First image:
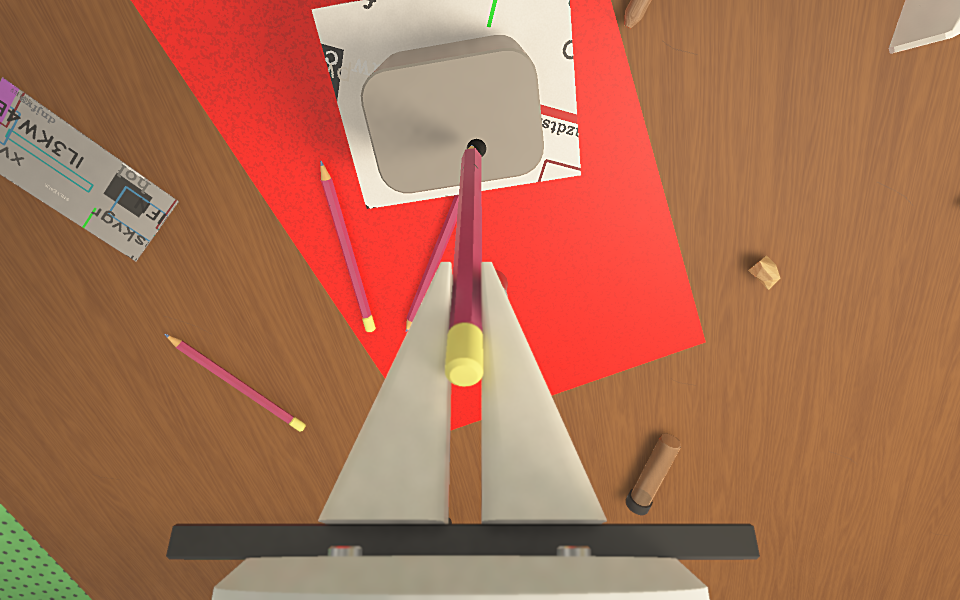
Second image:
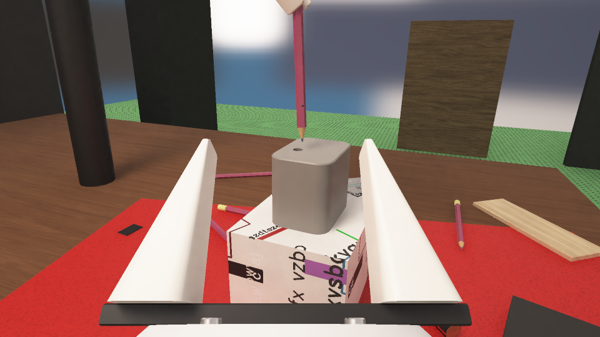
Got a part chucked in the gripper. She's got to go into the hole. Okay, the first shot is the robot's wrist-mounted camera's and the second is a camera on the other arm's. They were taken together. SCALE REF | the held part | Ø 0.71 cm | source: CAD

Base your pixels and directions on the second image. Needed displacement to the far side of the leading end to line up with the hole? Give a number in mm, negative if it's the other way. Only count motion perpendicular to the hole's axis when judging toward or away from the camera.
-0.2
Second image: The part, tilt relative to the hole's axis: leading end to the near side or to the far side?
Near side
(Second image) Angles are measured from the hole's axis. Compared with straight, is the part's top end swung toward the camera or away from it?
The top end is swung away from the camera.
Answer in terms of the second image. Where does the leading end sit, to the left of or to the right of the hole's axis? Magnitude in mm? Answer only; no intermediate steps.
3.2 mm right
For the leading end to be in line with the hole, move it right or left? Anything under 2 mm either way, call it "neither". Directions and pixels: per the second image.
Left
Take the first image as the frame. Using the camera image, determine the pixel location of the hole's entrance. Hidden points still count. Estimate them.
[476, 148]
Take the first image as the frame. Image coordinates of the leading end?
[471, 146]
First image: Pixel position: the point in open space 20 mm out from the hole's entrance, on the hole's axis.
[477, 163]
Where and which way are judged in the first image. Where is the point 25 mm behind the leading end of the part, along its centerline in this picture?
[470, 171]
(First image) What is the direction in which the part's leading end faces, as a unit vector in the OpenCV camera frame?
[0.00, -0.57, 0.82]
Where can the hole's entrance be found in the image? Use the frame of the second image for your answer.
[298, 149]
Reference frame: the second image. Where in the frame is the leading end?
[302, 142]
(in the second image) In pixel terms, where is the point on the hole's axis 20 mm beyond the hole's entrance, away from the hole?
[298, 123]
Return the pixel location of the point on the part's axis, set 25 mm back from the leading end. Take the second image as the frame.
[301, 108]
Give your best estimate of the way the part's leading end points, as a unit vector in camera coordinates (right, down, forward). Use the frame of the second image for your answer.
[0.04, 0.96, 0.26]
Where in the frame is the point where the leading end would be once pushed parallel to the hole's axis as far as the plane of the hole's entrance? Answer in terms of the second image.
[302, 149]
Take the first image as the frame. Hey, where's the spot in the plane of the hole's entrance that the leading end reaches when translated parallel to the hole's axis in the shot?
[471, 141]
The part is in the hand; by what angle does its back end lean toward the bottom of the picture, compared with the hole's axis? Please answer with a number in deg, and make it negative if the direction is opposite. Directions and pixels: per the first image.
+4
